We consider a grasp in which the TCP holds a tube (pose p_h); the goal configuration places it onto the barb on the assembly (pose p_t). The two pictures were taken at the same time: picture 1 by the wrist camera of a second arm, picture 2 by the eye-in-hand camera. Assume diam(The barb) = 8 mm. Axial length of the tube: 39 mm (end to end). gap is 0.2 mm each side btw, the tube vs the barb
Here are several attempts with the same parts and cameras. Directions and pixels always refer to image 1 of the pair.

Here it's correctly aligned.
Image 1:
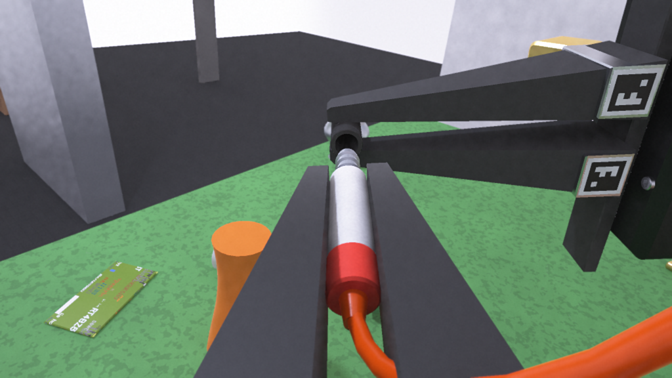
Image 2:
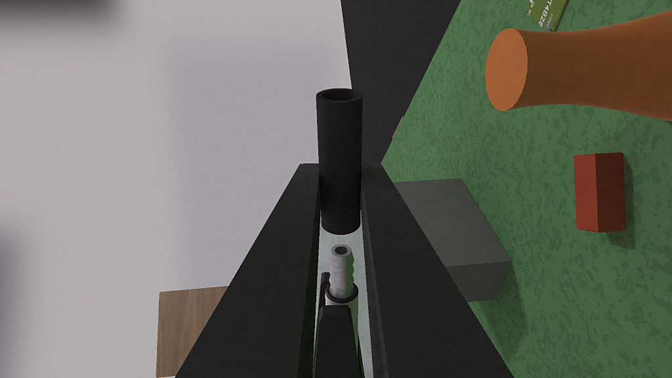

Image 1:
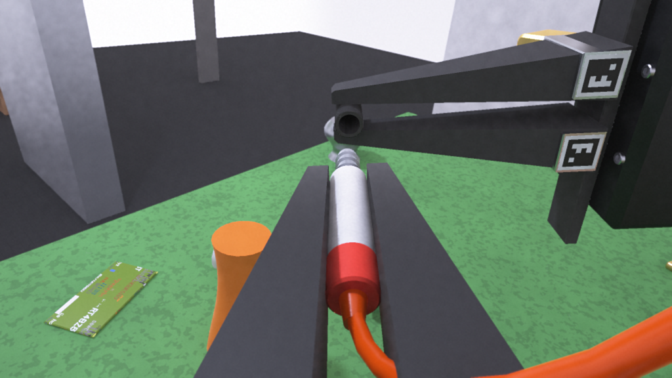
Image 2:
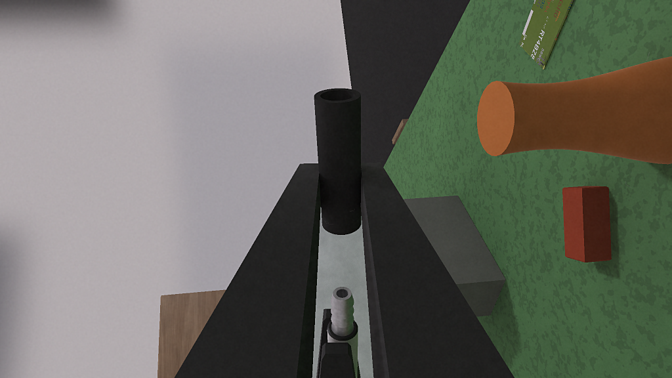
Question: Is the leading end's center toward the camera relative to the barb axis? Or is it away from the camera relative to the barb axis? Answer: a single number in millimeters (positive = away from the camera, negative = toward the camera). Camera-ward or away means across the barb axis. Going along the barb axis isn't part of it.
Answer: 0.1

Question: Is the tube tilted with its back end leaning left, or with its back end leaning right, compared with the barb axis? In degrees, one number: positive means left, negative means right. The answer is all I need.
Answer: 0

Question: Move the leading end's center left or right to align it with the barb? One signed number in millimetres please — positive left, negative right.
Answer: 1.3

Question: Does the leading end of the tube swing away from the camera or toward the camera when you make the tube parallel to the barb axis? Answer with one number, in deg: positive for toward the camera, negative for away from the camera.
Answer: 1
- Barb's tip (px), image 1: (347, 157)
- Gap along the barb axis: 29.4 mm

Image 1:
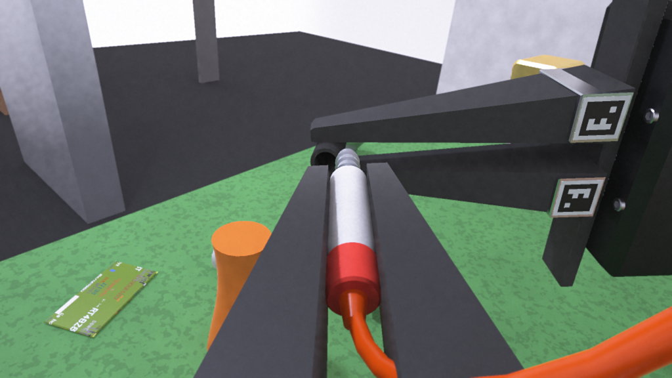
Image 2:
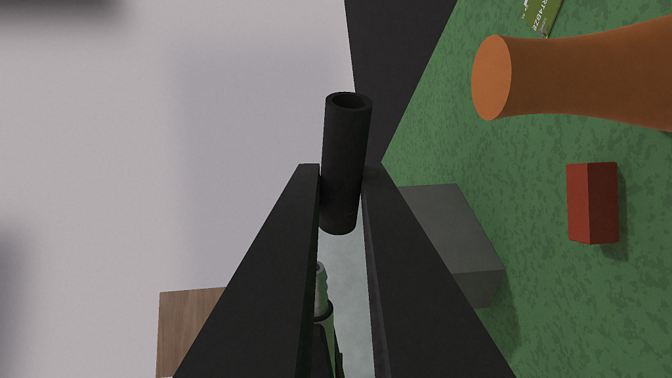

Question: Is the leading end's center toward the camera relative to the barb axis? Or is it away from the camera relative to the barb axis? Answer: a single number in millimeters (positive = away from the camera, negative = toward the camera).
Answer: 7.4

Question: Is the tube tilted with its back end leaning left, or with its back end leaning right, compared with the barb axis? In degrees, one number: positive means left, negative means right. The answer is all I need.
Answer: -5

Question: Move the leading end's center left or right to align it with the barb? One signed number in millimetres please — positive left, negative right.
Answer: -7.5

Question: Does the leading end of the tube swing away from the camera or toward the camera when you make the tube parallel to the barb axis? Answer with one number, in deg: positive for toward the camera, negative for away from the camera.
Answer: -5
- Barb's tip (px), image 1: (347, 157)
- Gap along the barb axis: 10.3 mm
